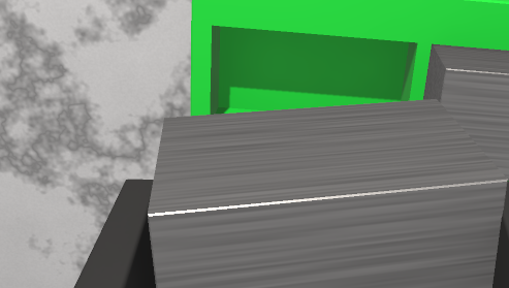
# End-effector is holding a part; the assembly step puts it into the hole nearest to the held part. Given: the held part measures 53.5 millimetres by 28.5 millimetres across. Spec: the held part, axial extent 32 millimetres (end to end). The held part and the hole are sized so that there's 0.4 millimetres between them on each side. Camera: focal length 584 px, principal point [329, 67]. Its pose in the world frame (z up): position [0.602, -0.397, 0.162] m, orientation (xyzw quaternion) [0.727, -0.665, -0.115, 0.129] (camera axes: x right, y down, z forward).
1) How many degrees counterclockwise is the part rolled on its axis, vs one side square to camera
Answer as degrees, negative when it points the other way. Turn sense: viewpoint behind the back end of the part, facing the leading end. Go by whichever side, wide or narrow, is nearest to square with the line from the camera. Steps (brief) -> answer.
Across its leading end, its midline runs from [171, 183] to [431, 160]
Square to the camera, that would run from [177, 210] to [429, 133]
So it's rolled about 14° clockwise
Answer: -14
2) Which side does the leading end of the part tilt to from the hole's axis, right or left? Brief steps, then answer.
Leading end at [306, 171]
30 mm back along its center line: [334, 269]
If it were straight, that would be at [299, 269]
The difference has a component of 34.9 px right
At about 6.41 px/mm, that's 34.9 / 6.41 = 5.4 mm
Its back end leans asin(5.4 / 30) = 10° that way, so its leading end points left
Answer: left
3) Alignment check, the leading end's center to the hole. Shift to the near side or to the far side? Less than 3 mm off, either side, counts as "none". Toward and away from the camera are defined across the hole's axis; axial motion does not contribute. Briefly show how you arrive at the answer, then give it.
Leading end at [306, 171], hole at [311, 85]
Gap along the axis ≈ 42.3 mm
Pushed straight in, it lands at [311, 92]
Its miss has a component of 6.5 px to the far side
Scale that way ≈ 3.42 px/mm
Offset = 6.5 / 3.42 = 1.9 mm
Answer: none
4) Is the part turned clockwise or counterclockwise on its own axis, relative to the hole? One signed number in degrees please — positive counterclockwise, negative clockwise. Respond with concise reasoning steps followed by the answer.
Across its leading end, its midline runs from [171, 183] to [431, 160]
Matched to the hole, that would run from [170, 173] to [430, 169]
So it's rolled about 5° counterclockwise
Answer: +5
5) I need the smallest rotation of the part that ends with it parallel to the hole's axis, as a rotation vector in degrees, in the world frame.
[-10, 0, 0]
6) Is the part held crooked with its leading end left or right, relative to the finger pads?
left
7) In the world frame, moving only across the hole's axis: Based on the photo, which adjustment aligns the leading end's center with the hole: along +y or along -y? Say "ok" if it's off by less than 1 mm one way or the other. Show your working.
Move right ≈ -0.3 mm, along [0.01, -1.00, 0.00]
Move to the far side ≈ -1.9 mm, along [-1.00, -0.01, 0.00]
y: -0.3 × -1.0 + -1.9 × -0.01 = 0.3 mm
Answer: ok
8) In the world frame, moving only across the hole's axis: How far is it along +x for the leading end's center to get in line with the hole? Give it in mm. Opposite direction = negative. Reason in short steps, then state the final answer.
Move right ≈ -0.3 mm, along [0.01, -1.00, 0.00]
Move to the far side ≈ -1.9 mm, along [-1.00, -0.01, 0.00]
x: -0.3 × 0.01 + -1.9 × -1.0 = 1.9 mm
Answer: +1.9
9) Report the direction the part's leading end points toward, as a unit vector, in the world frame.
[0.00, 0.18, -0.98]
